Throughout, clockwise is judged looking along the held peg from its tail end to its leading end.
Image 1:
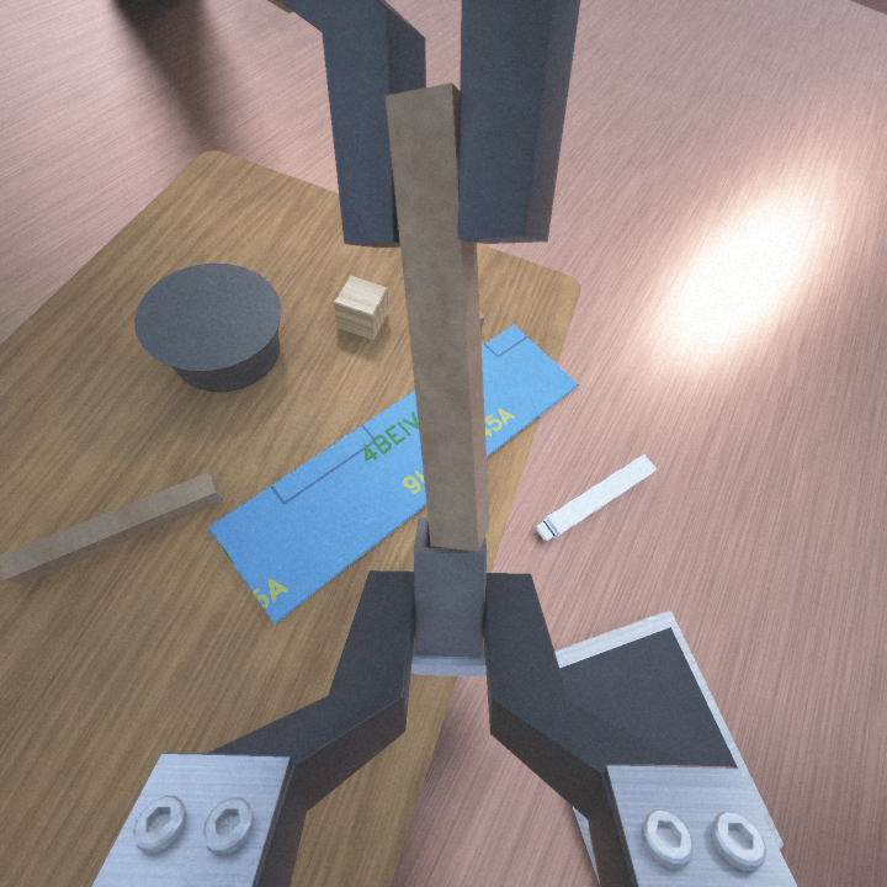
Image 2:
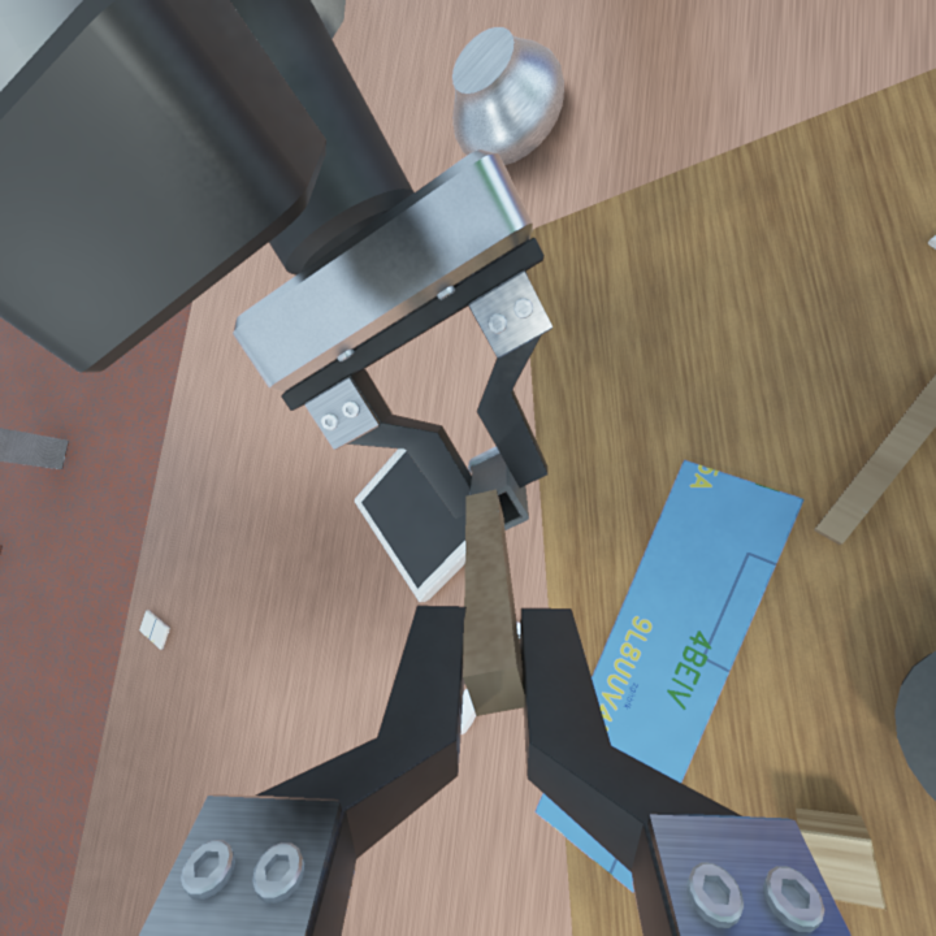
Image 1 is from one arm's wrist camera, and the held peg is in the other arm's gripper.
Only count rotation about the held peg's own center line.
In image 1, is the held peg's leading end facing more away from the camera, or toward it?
away
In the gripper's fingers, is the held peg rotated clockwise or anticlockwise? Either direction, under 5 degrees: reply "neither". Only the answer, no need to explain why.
anticlockwise
